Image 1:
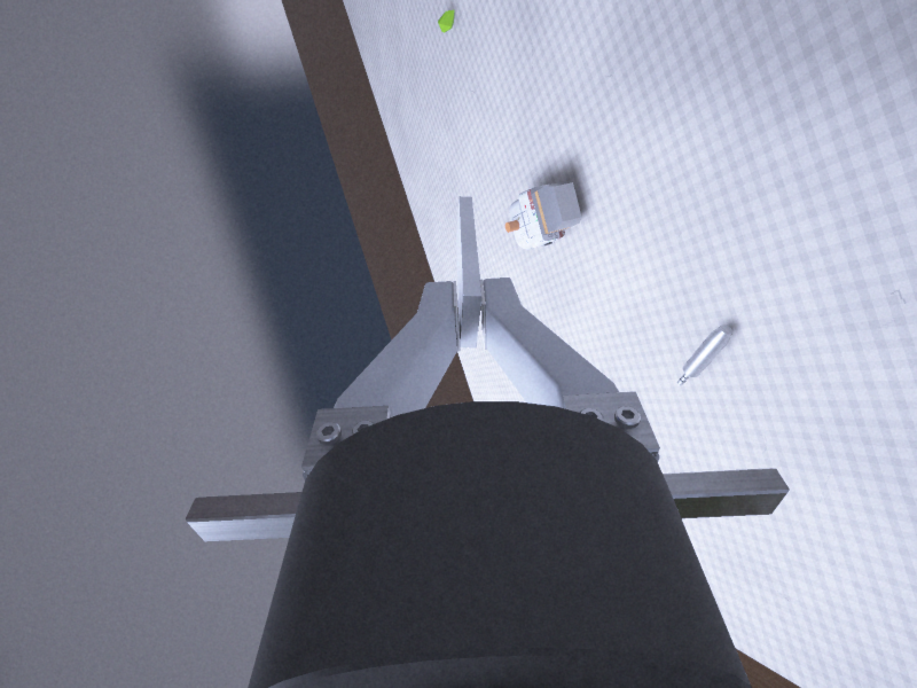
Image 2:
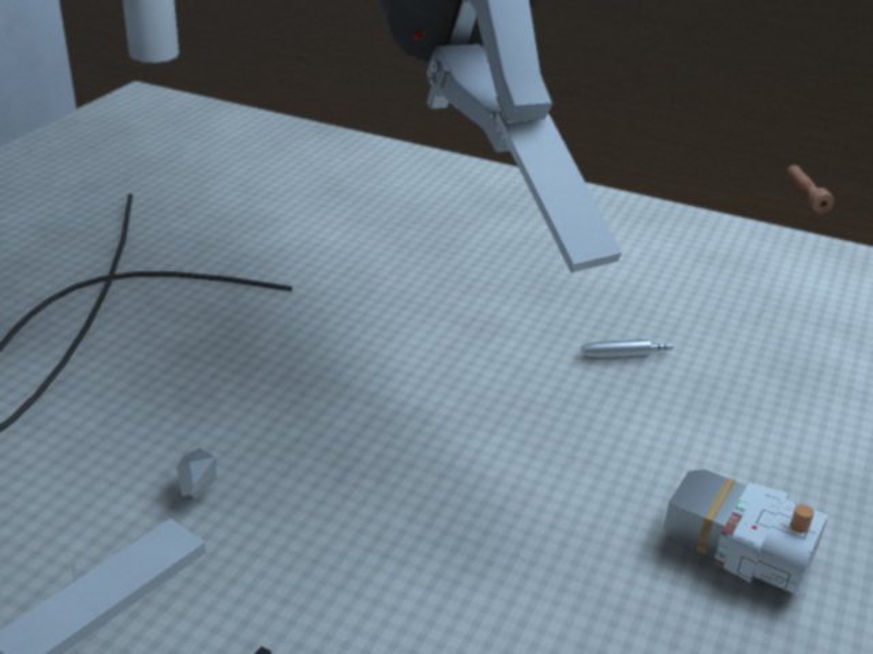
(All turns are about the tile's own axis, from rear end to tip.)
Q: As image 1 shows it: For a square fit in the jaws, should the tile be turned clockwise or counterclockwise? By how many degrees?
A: 7 degrees counterclockwise
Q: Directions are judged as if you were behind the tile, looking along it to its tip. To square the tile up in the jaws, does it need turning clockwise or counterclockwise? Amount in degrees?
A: 7 degrees counterclockwise
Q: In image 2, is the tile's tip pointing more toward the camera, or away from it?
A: Toward
